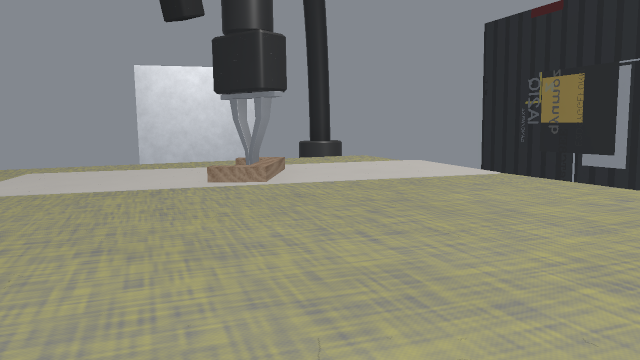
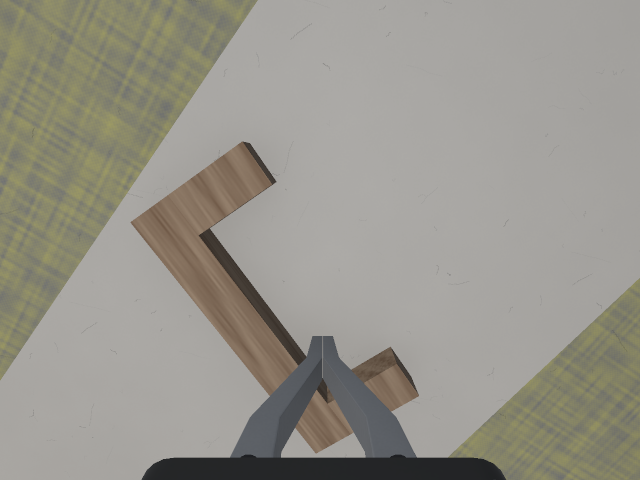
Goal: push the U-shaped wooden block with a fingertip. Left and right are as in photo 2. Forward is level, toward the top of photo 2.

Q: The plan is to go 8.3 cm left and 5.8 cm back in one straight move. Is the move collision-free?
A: No
